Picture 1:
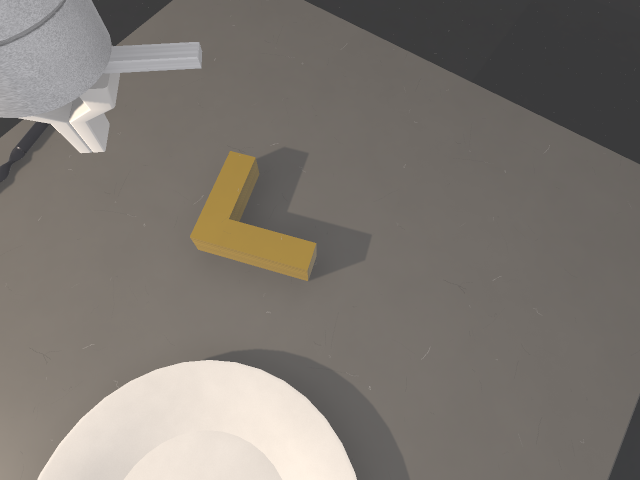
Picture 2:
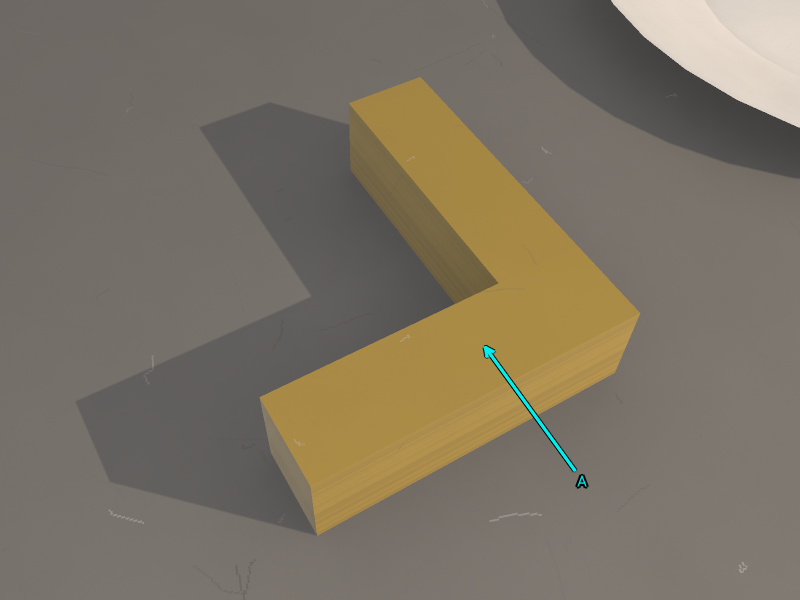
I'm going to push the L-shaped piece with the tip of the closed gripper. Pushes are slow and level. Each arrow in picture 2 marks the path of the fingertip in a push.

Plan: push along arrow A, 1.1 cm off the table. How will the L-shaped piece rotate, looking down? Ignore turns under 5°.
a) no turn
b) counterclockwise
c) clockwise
a

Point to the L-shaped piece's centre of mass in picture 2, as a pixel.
(452, 293)
